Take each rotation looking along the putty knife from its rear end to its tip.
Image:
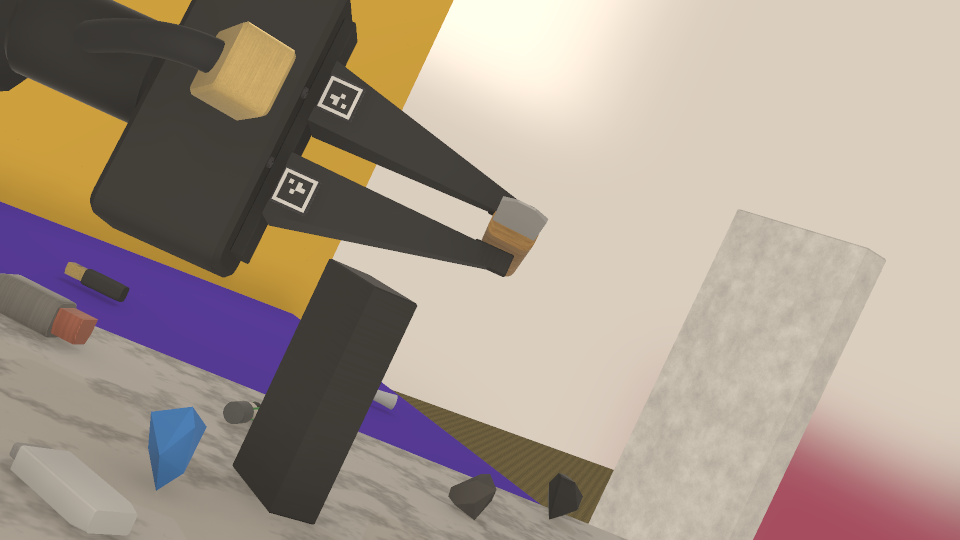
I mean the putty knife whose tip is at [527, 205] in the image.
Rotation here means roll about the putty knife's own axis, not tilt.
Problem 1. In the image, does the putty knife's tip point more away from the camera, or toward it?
Toward
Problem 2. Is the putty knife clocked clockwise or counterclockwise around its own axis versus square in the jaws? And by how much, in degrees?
Counterclockwise, 2.6°
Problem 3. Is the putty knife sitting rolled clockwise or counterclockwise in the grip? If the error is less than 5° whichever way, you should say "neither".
neither
